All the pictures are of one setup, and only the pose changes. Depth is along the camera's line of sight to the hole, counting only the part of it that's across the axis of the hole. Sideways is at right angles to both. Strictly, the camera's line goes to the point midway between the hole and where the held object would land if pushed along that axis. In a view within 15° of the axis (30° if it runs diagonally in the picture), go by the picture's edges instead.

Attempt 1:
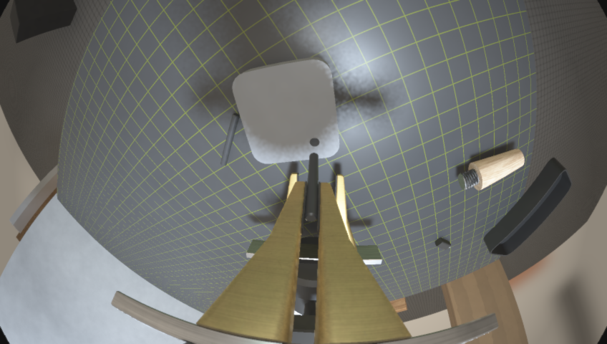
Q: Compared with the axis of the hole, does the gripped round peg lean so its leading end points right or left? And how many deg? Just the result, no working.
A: 0 deg

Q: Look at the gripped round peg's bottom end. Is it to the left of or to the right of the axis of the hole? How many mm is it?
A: 0.0 mm

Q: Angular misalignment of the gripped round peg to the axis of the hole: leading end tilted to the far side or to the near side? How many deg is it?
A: 0 deg

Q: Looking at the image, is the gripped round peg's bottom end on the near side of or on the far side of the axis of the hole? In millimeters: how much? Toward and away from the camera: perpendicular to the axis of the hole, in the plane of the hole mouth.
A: 0.0 mm
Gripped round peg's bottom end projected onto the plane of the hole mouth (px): (314, 142)

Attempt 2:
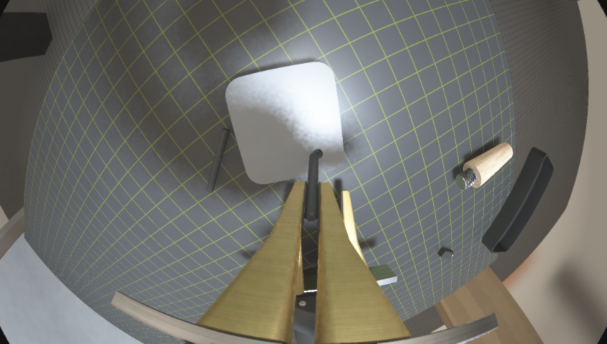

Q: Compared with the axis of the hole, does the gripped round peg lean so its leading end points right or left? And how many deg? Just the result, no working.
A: Right, 13 deg

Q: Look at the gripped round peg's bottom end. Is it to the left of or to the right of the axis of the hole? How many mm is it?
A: Left, 2.5 mm

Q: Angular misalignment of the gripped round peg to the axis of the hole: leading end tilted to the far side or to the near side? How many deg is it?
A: Near side, 7 deg
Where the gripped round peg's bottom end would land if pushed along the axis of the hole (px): (313, 155)

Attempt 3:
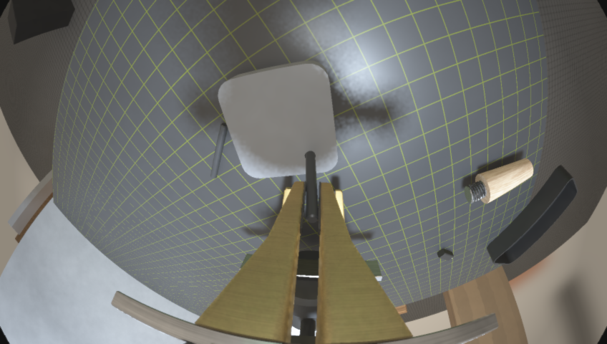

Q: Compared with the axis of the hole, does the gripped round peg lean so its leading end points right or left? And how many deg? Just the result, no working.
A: Left, 3 deg

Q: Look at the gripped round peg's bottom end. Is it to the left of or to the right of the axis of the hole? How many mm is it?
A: Right, 0.1 mm

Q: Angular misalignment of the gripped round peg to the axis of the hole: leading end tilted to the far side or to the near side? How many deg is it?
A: Near side, 3 deg

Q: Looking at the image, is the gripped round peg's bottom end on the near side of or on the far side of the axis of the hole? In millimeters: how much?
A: Near side, 1.7 mm
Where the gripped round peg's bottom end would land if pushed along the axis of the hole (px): (310, 153)

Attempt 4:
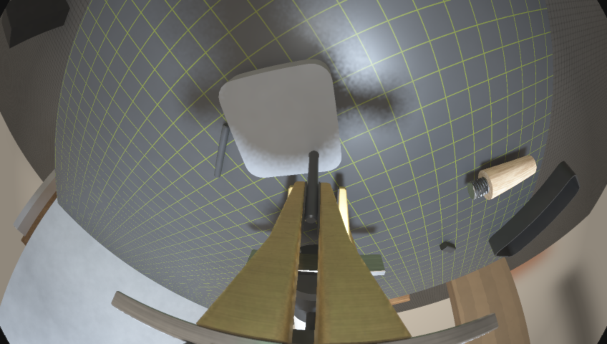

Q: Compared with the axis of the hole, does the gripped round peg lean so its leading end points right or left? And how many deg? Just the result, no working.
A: 0 deg

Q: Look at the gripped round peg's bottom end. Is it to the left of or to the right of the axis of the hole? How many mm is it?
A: Right, 0.1 mm

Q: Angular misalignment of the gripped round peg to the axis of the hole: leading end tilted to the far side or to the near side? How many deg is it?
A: 0 deg

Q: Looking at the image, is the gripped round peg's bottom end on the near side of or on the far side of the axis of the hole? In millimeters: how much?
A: Near side, 1.4 mm
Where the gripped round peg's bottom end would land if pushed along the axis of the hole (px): (314, 153)

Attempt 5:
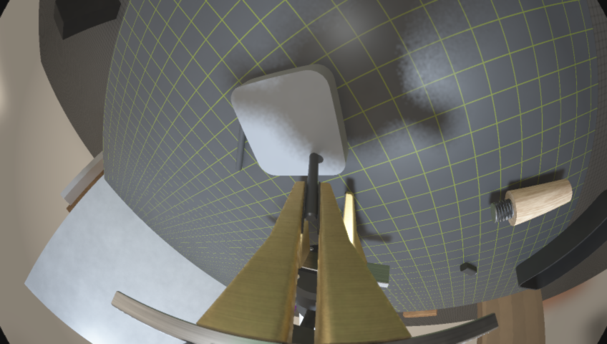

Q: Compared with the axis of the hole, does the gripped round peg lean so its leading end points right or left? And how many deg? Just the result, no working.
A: Left, 12 deg

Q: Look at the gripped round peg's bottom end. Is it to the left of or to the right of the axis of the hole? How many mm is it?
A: Left, 3.0 mm

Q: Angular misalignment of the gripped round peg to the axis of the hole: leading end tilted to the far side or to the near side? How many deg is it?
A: Far side, 9 deg

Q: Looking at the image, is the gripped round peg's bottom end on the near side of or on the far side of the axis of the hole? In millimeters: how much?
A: Near side, 2.1 mm
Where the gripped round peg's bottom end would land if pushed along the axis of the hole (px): (314, 154)

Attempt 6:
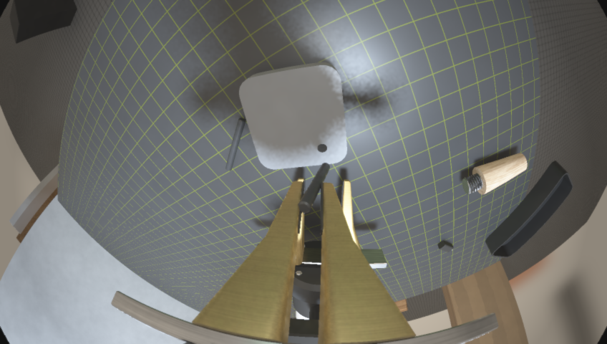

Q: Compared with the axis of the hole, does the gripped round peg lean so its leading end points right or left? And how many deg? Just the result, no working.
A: Right, 11 deg

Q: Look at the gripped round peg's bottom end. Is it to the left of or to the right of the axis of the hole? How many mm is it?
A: Right, 1.9 mm

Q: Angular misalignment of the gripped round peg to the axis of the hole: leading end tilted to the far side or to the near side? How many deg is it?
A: Far side, 15 deg

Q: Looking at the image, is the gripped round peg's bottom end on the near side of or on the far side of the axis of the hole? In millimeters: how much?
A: Far side, 3.7 mm
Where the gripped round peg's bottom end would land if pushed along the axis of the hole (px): (325, 152)

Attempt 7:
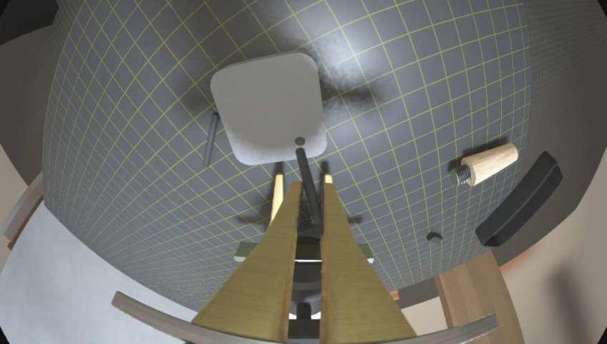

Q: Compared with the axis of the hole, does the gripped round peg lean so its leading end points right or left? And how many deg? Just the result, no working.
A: Left, 11 deg

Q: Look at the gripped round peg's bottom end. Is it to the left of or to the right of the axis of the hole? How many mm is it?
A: 0.0 mm

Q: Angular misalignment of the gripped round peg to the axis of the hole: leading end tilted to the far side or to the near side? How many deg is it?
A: Near side, 6 deg

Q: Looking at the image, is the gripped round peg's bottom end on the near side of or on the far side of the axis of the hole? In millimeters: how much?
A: 0.0 mm
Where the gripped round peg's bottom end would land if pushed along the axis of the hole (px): (300, 141)

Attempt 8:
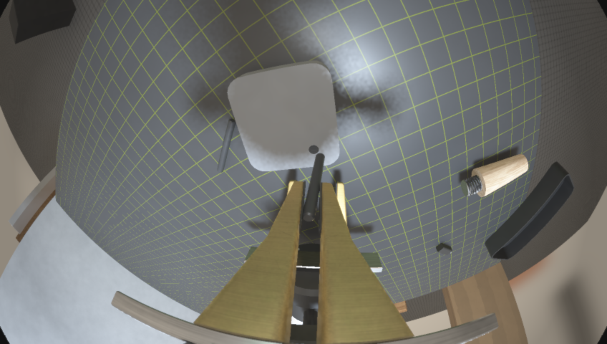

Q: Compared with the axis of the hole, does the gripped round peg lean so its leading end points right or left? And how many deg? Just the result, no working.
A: Right, 6 deg

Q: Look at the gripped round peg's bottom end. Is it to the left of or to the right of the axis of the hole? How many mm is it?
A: Right, 4.2 mm

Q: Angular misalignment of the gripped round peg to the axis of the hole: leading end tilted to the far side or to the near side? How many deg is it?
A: 0 deg

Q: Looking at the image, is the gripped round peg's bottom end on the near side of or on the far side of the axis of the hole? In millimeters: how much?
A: Near side, 1.3 mm
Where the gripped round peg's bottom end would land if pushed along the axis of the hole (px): (320, 148)
